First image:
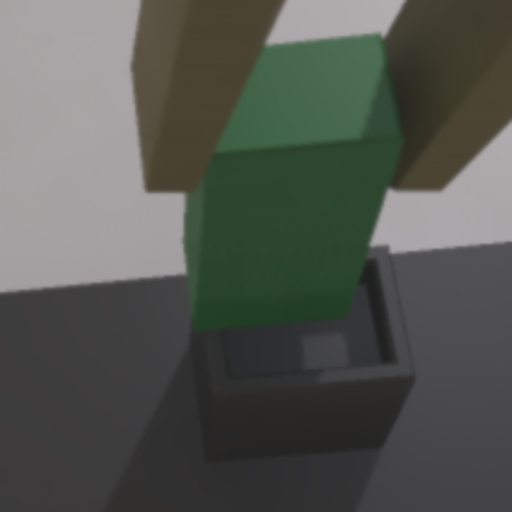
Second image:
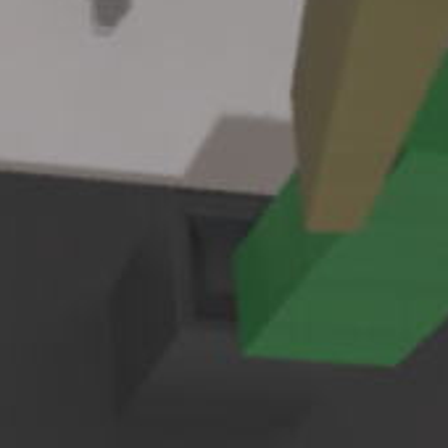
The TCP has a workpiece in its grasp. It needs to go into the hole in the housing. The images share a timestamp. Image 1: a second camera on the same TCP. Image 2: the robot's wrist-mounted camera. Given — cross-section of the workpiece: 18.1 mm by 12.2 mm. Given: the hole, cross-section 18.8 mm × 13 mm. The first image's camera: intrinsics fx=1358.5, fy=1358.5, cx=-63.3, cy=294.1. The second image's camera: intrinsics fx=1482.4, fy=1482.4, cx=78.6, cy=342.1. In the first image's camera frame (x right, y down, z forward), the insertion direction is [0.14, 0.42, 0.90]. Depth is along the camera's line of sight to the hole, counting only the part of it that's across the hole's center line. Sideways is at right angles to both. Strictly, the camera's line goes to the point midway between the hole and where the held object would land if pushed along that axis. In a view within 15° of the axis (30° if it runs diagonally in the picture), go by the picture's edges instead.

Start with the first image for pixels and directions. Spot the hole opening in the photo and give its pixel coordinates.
(302, 318)

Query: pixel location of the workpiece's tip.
(262, 280)

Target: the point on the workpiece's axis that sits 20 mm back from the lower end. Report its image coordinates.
(276, 202)

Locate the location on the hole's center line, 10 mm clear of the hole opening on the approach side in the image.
(311, 282)

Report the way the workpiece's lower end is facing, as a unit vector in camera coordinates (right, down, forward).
[0.14, 0.42, 0.90]

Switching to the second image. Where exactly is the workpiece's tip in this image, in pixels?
(311, 312)

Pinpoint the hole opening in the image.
(273, 268)

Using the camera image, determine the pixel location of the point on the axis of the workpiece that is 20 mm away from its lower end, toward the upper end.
(387, 226)

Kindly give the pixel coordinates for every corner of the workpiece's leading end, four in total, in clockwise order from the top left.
(235, 262), (376, 274), (388, 364), (243, 353)

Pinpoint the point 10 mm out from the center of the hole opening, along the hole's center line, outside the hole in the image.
(306, 225)

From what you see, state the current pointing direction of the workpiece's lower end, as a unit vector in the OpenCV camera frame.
[-0.24, 0.42, 0.88]

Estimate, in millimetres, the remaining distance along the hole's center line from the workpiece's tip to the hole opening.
0.1 mm

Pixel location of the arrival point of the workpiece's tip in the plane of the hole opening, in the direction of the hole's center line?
(311, 313)

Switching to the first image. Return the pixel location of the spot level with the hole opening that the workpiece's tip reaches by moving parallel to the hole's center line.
(262, 281)

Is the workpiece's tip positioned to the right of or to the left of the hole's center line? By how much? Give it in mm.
5.6 mm left

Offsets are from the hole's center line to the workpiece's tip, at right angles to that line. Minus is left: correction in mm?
5.6 mm

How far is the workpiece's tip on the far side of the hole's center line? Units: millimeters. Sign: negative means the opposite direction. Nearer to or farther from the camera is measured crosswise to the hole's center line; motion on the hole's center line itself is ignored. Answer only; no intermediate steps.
3.8

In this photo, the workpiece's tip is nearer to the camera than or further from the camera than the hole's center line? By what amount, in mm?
3.8 mm further

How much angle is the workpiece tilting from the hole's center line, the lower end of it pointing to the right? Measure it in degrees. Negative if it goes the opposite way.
0.0

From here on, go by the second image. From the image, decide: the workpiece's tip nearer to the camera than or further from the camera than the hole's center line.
Nearer

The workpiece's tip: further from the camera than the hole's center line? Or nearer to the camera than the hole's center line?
Nearer

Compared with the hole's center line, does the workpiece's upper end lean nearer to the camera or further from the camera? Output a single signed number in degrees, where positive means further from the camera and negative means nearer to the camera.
0.0

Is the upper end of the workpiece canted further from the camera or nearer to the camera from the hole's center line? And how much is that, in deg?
0.0°
